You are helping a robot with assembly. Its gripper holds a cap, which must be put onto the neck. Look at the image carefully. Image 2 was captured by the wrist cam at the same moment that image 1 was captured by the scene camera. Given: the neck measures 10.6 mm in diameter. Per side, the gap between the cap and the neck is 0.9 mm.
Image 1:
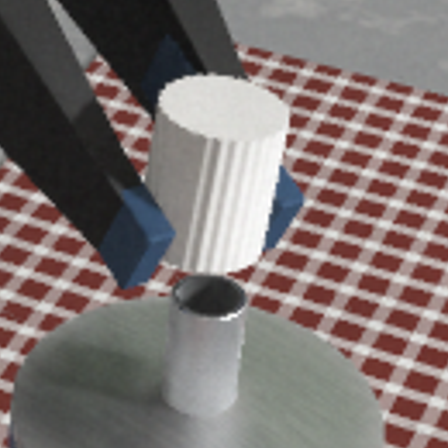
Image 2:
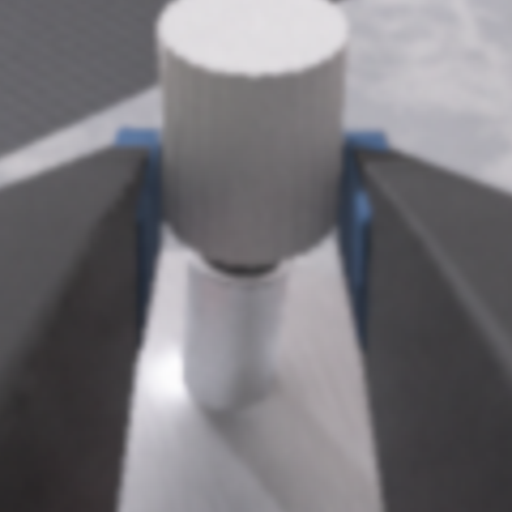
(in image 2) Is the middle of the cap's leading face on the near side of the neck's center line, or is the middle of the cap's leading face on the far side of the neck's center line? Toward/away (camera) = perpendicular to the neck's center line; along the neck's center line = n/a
Near side

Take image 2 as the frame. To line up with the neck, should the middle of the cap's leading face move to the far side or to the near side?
Far side

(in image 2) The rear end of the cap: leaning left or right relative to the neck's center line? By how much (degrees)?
4.6 deg left

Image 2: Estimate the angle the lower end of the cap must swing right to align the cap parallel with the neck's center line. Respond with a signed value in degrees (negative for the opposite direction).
-4.6
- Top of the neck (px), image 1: x=209, y=295
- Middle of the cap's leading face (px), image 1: x=199, y=237
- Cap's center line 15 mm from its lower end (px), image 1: x=217, y=144
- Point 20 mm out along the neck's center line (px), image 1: x=223, y=176
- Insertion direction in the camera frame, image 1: [0.01, 0.82, 0.57]
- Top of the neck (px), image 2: x=241, y=253
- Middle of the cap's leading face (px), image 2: x=250, y=211
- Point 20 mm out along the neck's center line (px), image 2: x=260, y=88
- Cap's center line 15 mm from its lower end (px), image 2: x=252, y=80
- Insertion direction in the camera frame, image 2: [-0.08, 0.87, 0.48]
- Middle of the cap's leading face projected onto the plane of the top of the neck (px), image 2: x=242, y=273
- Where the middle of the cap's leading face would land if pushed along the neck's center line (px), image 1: x=194, y=283

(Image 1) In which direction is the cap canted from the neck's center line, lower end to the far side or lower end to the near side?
Near side

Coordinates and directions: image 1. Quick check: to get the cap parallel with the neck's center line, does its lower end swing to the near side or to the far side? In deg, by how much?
2.7 deg to the far side
